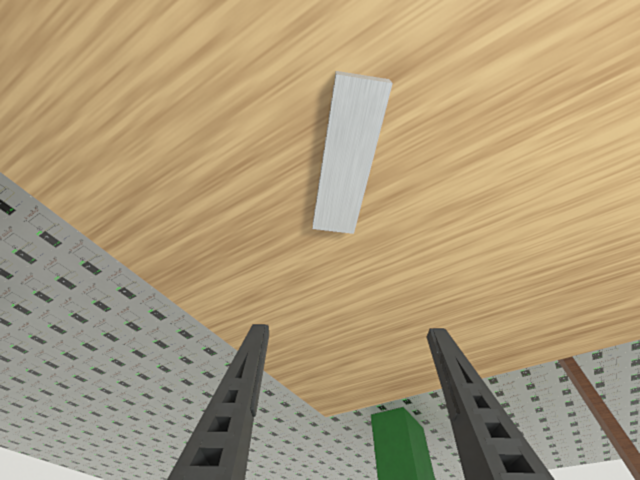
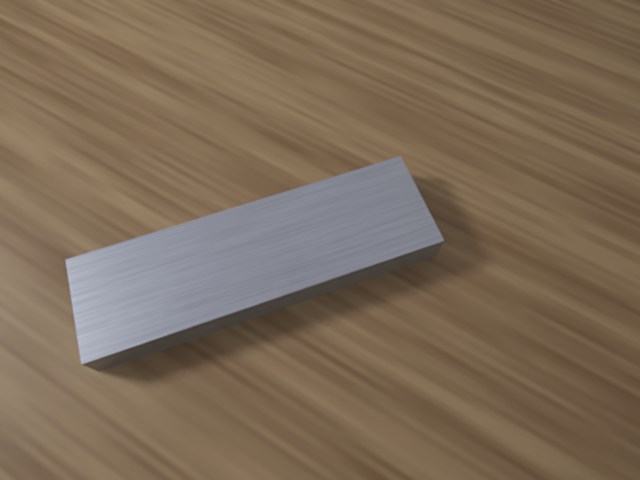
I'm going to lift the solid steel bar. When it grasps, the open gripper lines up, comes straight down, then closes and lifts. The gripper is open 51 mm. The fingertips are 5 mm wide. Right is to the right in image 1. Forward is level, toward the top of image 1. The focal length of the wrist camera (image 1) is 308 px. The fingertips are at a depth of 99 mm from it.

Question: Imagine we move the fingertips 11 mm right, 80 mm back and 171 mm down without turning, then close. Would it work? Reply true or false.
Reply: false

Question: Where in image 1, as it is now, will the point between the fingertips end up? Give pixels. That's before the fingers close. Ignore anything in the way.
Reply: (344, 226)

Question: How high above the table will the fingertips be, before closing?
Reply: 6 mm

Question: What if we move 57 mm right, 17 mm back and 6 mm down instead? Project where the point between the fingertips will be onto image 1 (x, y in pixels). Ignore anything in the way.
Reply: (499, 346)

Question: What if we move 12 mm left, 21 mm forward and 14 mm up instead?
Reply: (307, 324)

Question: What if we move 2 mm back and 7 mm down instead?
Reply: (346, 317)

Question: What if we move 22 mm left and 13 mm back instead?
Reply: (283, 352)

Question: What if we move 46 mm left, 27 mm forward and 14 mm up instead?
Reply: (161, 306)

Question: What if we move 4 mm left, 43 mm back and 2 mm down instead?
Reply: (333, 391)
